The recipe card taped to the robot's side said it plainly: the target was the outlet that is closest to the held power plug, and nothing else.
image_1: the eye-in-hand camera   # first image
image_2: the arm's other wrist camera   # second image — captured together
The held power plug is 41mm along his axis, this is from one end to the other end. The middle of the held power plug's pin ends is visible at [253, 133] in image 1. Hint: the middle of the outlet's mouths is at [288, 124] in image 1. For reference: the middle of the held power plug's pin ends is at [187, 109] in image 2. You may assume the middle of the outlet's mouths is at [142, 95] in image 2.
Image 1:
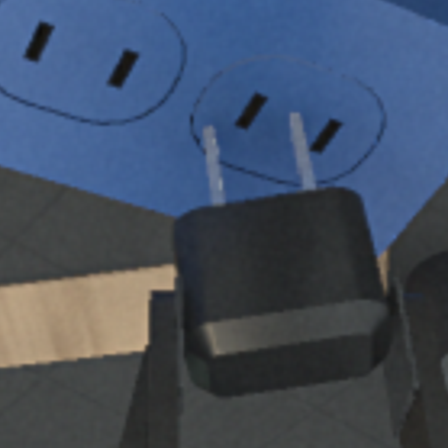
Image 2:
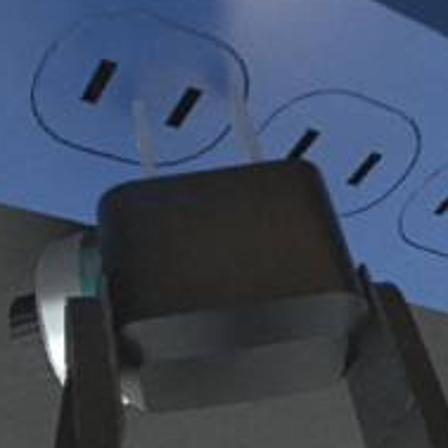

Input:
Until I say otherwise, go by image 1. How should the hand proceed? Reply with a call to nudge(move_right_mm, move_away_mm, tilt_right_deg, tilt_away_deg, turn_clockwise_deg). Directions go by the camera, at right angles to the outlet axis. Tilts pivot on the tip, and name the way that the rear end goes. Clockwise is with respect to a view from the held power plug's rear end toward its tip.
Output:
nudge(5.4, 1.5, -3, -2, 33)
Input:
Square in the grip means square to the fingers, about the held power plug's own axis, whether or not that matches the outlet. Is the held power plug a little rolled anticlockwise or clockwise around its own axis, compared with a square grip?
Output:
anticlockwise
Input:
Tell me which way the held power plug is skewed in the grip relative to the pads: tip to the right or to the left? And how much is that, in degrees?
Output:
left, 2.8°
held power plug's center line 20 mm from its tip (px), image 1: [270, 236]
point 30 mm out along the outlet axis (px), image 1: [309, 278]
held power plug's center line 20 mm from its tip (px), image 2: [212, 219]
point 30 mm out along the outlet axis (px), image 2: [184, 270]
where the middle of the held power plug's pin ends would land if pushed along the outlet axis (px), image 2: [183, 96]
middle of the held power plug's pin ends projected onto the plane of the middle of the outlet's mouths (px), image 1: [251, 121]
